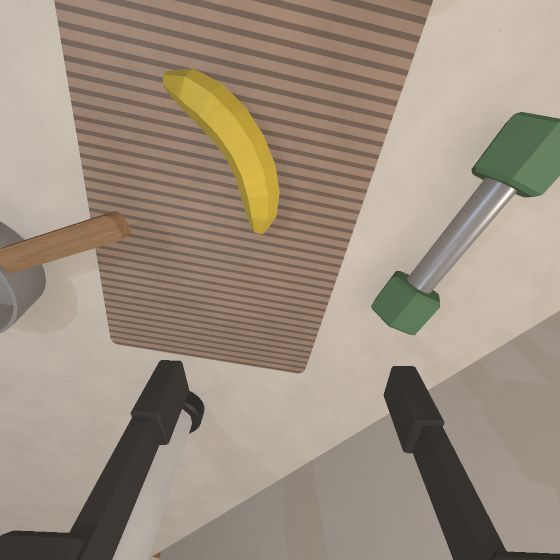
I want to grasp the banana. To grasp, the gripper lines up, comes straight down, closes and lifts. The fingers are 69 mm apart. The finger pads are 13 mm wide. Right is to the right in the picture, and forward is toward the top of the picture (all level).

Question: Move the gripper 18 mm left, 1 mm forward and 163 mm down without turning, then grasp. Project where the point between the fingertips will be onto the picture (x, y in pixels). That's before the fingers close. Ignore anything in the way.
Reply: [268, 225]

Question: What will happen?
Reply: It slips out of the fingers as they lift.
